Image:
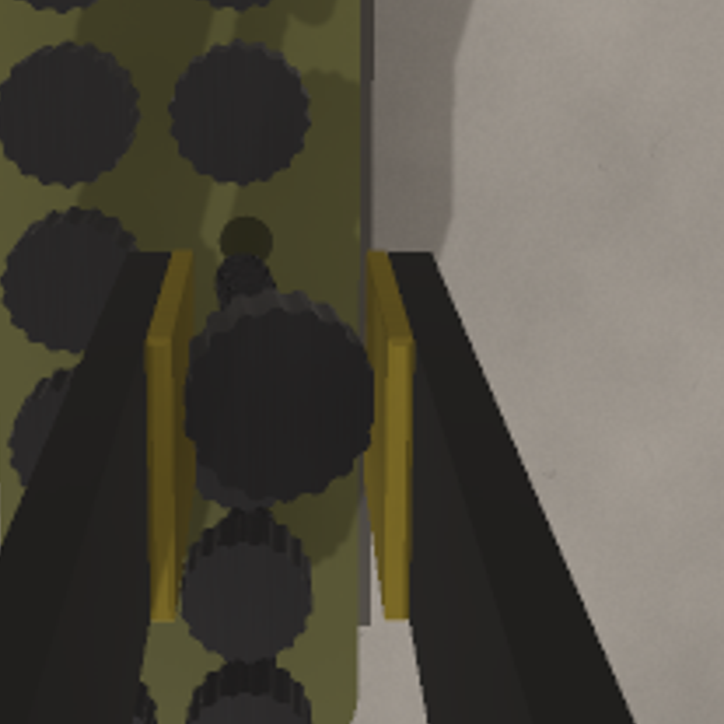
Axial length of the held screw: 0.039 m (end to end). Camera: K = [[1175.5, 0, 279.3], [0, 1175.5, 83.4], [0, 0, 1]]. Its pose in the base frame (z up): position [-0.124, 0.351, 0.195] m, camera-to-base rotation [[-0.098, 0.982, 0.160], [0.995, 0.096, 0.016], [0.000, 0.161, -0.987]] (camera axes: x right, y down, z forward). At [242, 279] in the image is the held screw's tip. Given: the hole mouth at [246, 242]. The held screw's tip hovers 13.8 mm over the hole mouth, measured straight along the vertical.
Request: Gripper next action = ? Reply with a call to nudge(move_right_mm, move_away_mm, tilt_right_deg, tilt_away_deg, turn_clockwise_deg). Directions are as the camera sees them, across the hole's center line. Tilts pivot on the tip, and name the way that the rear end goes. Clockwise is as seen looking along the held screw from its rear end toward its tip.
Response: nudge(0.0, 0.1, -5, 6, 0)

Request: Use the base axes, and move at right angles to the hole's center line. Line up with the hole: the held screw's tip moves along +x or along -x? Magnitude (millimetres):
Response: 0.1 mm +x

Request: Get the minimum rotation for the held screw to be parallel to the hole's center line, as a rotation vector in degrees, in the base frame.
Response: [5, 6, 0]

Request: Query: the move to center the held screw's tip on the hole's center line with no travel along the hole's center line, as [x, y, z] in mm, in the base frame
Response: [0.1, 0.0, 0.0]
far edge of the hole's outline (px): [243, 267]
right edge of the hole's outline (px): [273, 244]
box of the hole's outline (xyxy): [219, 216, 272, 267]
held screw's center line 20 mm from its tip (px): [259, 332]
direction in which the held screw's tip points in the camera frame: [-0.10, -0.07, 0.99]
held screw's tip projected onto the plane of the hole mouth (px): [246, 240]
